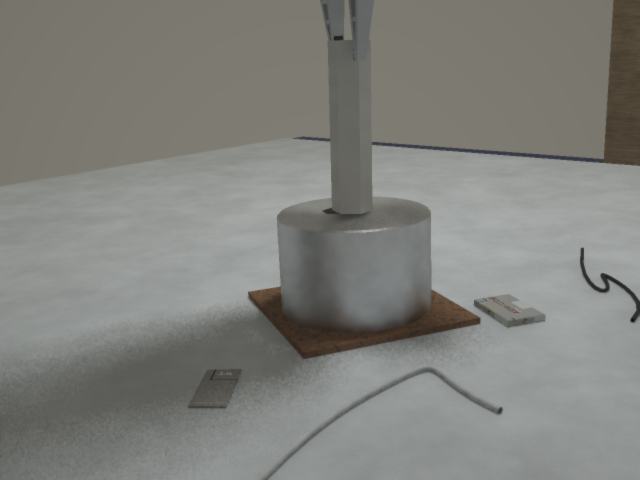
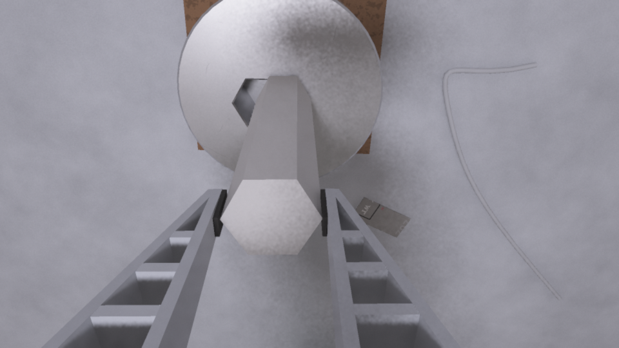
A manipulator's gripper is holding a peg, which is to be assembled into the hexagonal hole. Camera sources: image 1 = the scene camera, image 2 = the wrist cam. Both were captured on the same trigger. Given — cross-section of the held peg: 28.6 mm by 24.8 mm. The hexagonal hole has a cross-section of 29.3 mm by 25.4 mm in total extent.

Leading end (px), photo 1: [352, 209]
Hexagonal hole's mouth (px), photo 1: [341, 209]
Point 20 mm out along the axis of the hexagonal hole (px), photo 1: [340, 182]
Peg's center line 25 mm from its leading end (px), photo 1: [351, 174]
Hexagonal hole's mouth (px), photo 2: [260, 103]
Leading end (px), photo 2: [283, 99]
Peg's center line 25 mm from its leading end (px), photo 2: [282, 114]
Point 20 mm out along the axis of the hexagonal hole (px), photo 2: [257, 116]
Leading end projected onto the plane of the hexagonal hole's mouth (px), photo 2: [283, 98]
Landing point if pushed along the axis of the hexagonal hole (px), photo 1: [352, 212]

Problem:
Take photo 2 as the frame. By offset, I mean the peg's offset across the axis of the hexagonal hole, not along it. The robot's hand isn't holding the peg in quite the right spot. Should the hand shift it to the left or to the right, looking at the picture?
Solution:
It should shift it to the left.

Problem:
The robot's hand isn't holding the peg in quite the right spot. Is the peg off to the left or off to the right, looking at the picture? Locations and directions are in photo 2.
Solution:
It's off to the right.

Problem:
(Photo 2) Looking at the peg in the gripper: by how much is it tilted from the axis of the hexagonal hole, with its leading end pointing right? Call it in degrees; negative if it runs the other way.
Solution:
0

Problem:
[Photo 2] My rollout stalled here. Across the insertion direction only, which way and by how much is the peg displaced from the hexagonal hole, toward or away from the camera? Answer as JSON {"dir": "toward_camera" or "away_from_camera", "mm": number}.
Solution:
{"dir": "toward_camera", "mm": 6}

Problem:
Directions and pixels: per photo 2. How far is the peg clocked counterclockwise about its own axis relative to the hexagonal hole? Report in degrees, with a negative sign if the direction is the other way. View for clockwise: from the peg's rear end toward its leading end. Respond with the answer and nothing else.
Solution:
2

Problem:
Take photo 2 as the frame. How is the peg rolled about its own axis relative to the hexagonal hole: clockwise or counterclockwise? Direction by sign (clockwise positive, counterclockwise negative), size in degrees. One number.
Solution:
-2
